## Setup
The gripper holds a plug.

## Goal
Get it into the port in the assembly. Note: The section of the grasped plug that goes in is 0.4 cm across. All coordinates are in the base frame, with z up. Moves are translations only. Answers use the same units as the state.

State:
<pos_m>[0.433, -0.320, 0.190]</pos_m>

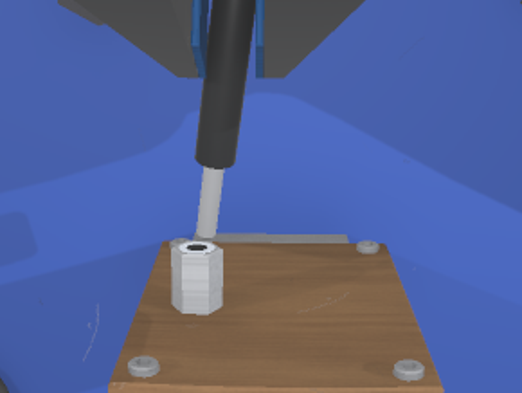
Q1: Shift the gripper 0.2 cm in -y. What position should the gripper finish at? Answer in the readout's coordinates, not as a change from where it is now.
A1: [0.433, -0.322, 0.190]
